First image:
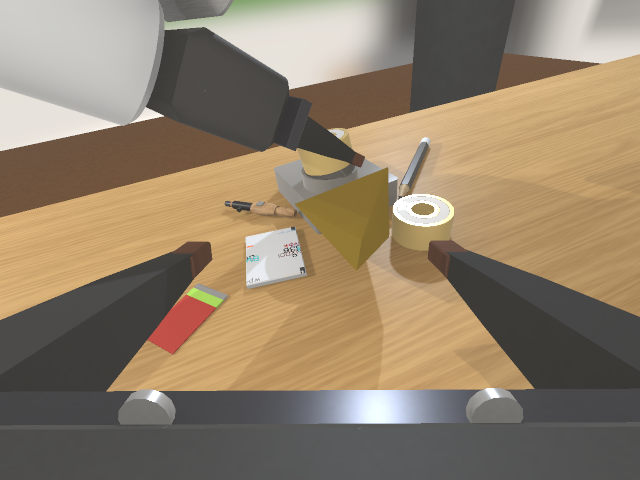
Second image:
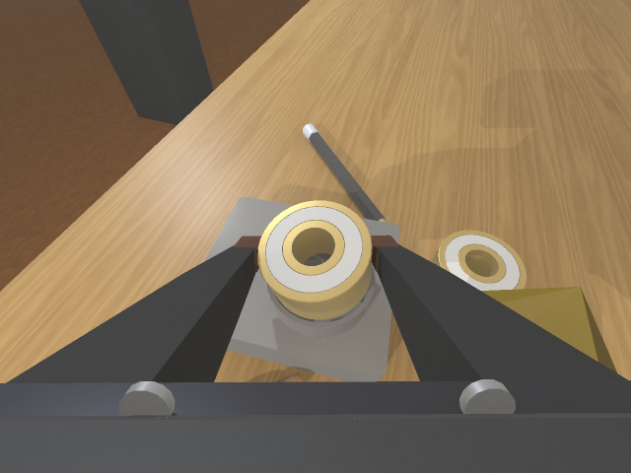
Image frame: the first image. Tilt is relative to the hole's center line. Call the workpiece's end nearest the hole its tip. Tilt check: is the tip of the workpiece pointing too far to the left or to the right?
right

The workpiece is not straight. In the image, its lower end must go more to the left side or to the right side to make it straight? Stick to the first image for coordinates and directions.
left

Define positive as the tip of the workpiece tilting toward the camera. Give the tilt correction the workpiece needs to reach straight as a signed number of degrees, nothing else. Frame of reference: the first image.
-3

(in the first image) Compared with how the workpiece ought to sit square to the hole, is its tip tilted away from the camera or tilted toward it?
Toward it
